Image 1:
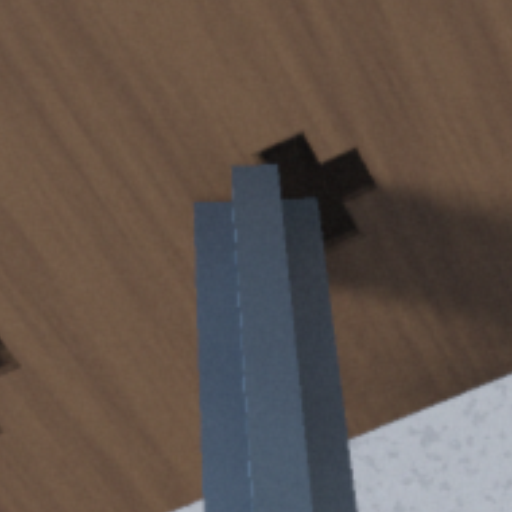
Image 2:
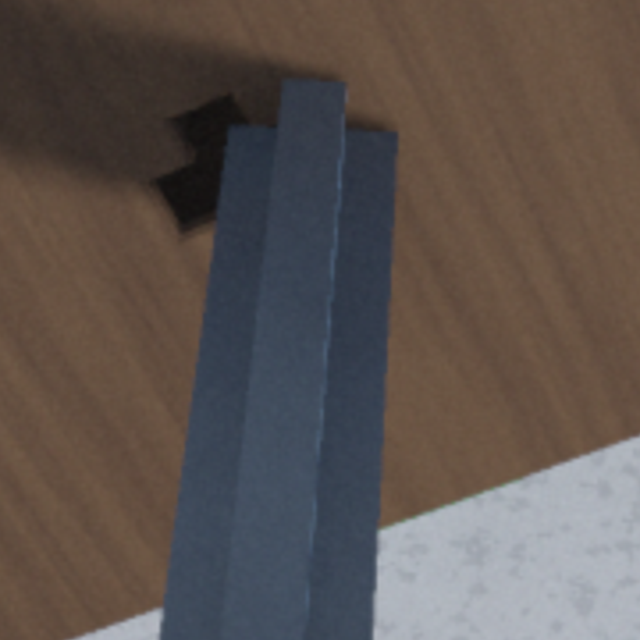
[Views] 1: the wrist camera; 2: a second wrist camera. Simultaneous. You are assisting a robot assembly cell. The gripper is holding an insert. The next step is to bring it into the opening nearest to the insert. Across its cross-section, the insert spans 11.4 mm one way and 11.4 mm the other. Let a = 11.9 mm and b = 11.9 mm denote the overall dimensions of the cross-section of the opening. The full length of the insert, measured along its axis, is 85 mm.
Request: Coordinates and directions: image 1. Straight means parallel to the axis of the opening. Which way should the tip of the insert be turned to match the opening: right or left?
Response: Right

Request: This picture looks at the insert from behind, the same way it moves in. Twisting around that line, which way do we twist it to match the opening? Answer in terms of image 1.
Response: Counterclockwise.

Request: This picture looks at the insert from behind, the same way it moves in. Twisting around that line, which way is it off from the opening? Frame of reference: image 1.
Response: Clockwise.

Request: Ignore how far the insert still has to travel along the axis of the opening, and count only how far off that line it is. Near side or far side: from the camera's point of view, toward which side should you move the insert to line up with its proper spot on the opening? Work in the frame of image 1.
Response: Near side

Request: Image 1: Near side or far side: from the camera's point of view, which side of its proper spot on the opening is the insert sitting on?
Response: Far side

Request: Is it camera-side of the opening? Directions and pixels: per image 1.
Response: No.

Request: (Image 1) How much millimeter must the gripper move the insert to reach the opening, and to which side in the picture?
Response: 5.0 mm to the right

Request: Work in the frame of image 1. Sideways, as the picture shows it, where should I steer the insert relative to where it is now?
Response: Further right
